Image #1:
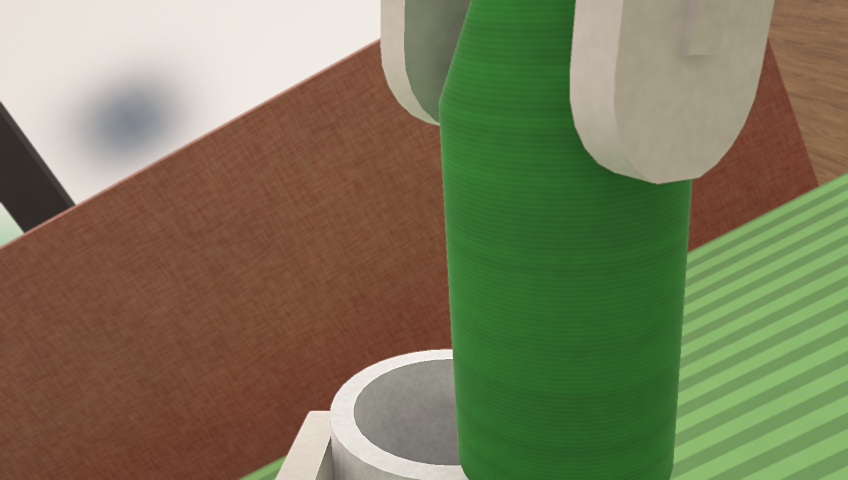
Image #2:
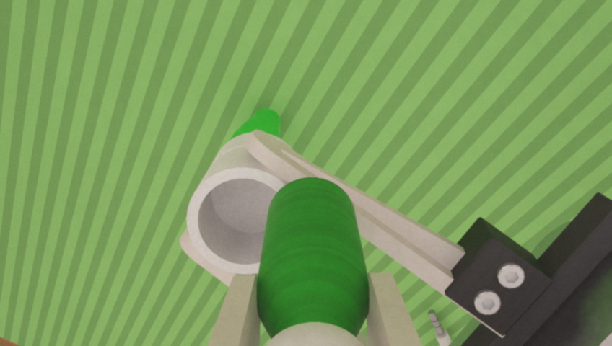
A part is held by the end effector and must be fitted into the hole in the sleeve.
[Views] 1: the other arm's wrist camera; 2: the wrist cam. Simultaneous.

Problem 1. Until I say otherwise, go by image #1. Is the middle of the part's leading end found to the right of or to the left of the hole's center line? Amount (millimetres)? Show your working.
Leading end at (563, 452), hole at (451, 406)
Gap along the axis ≈ 2.1 mm
Pushed straight in, it lands at (562, 471)
Its miss has a component of 112.0 px to the right
Scale that way ≈ 9.92 px/mm
Offset = 112.0 / 9.92 = 11.3 mm
Final answer: 11.3 mm right
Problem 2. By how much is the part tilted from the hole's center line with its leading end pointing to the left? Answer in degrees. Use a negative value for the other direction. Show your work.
Leading end at (563, 452)
30 mm back along its center line: (564, 139)
If it were straight, that would be at (579, 135)
The difference has a component of 15.9 px to the left
At about 12.71 px/mm, that's 15.9 / 12.71 = 1.3 mm
Its tail end leans asin(1.3 / 30) = 2° that way, so its leading end points to the right
Final answer: -2
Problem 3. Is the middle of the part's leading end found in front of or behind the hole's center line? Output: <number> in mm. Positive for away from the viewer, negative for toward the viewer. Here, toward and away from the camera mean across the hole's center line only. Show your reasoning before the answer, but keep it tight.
Image #1: leading end at (563, 452), hole at (451, 406)
Image #2: leading end at (311, 217), hole at (244, 222)
Let g be the gap along the axis, d the offset away from image #1's camera, and s the offset to the right in image #1
s ≈ 11.3 mm
In image #1 it looks -4.3 mm out along the axis: 0.85 g + 0.53 d - 0.04 s = -4.3
In image #2 it looks 14.1 mm across the axis (right is positive): -0.92 d + 0.38 s = 14.1
Solving: g = 2.1 mm, d = -10.7 mm
Final answer: -10.7
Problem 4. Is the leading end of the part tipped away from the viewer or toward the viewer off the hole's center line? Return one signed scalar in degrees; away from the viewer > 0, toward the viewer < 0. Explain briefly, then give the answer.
If it were straight, the part would be seen about 55° from end-on
It's seen about 53° from end-on
Its tail end leans 55 - 53 = 2° toward the viewer, so its leading end points away from the viewer
Final answer: 2
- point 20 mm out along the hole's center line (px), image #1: (449, 232)
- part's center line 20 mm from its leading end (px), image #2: (312, 260)
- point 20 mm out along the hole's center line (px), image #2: (232, 260)
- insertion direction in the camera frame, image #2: [0.00, -0.29, 0.96]
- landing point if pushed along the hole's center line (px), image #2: (311, 214)
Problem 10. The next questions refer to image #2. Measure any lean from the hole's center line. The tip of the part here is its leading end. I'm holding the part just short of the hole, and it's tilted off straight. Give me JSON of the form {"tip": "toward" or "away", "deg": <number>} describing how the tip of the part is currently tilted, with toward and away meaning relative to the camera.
{"tip": "toward", "deg": 3}
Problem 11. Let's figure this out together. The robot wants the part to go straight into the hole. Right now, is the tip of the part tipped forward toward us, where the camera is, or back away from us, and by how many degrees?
Forward toward us, 3 degrees.
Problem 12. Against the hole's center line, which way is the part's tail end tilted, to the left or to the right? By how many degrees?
0°
